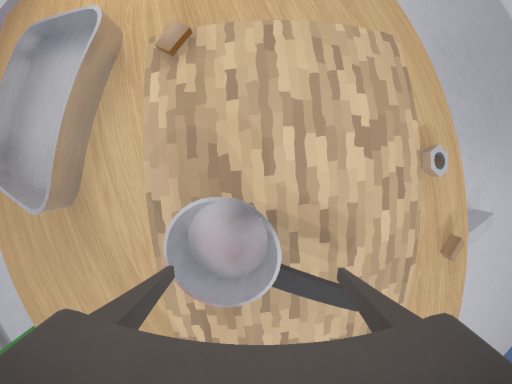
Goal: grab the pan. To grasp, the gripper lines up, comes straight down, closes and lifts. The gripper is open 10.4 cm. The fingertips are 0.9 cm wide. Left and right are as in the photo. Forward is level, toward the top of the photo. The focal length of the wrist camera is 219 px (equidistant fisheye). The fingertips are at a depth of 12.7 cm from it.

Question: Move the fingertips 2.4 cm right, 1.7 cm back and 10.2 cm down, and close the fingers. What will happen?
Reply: It's held firmly, and lifts cleanly.

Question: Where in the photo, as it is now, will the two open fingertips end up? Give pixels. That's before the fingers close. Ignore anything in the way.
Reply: (230, 246) and (325, 246)

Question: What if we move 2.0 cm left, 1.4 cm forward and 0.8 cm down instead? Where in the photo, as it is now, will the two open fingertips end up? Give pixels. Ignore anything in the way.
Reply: (149, 244) and (306, 249)

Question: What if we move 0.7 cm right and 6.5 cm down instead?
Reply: (206, 241) and (320, 242)

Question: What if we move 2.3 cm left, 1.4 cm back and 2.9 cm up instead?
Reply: (126, 307) and (311, 321)

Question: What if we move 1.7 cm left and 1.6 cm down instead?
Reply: (161, 259) and (307, 264)
